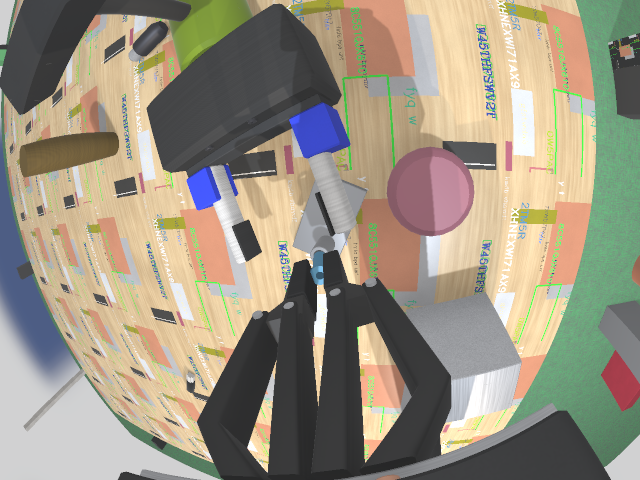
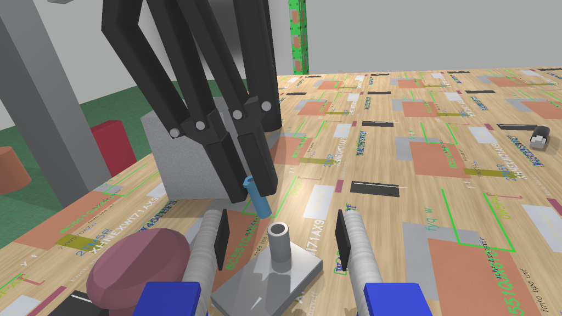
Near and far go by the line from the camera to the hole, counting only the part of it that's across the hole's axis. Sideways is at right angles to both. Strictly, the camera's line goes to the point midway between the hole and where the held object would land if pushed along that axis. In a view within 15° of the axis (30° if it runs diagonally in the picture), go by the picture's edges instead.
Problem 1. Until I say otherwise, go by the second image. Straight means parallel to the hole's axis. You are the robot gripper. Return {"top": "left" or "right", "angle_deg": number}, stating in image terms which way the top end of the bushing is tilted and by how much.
{"top": "left", "angle_deg": 11}

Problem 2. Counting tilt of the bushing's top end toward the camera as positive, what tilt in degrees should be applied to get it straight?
5°

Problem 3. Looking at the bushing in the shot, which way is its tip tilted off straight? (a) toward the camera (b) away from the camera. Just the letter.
a

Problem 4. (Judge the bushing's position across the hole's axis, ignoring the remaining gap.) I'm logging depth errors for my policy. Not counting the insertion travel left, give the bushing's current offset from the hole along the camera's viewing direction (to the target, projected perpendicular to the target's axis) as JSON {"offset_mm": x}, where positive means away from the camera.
{"offset_mm": -3.9}

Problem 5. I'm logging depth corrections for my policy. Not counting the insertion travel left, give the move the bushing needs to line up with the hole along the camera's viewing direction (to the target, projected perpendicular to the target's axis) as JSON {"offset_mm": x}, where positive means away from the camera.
{"offset_mm": 3.9}

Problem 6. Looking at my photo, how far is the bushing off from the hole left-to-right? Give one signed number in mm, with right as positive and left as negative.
-6.8 mm
